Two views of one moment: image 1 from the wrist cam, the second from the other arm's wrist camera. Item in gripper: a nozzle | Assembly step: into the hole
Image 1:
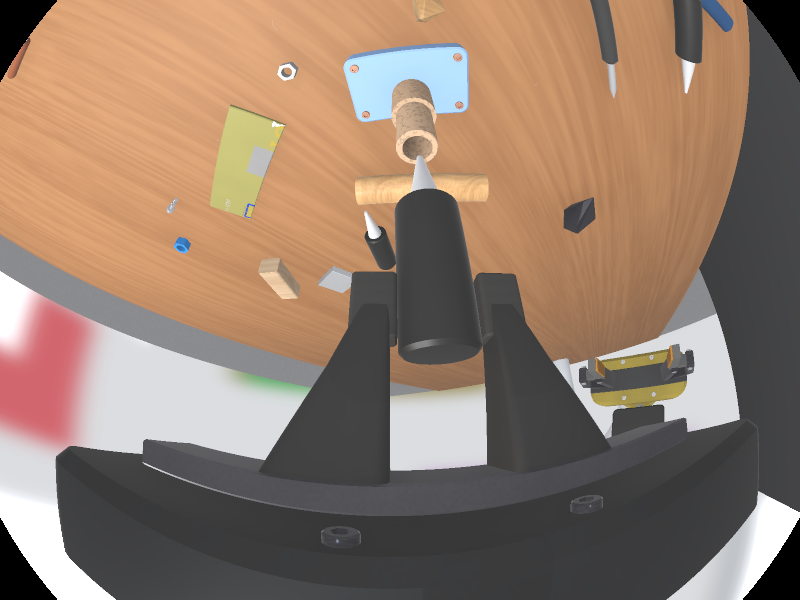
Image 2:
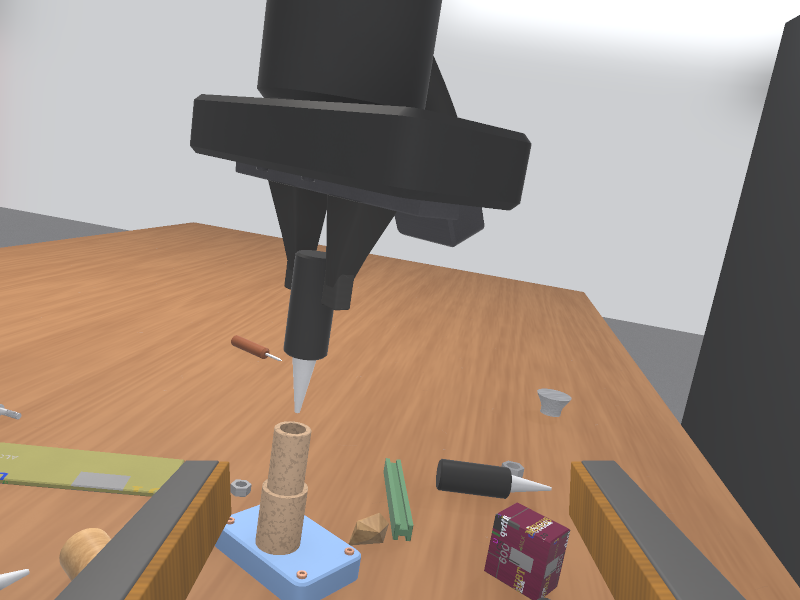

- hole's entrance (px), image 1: [417, 148]
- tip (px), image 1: [419, 157]
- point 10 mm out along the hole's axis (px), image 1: [418, 163]
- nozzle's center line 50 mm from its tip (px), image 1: [433, 277]
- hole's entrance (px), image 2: [293, 428]
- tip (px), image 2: [297, 412]
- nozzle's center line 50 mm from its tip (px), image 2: [312, 301]
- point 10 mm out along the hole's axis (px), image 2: [295, 407]
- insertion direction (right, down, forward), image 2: [-0.16, 0.97, 0.20]
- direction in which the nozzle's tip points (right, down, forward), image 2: [-0.16, 0.96, 0.22]
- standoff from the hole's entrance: 7.6 mm
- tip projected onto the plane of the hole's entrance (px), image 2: [295, 428]
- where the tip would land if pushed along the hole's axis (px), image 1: [418, 146]
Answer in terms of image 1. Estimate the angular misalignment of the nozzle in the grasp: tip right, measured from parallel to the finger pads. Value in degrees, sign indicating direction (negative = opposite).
-1
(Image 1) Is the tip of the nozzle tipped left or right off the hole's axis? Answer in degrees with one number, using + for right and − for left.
-1
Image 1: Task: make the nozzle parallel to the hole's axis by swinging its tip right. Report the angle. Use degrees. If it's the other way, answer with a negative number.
+1
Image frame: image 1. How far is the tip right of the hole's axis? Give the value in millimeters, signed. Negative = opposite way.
+0.5
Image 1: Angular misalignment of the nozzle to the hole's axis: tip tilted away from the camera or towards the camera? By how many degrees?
towards, 1°
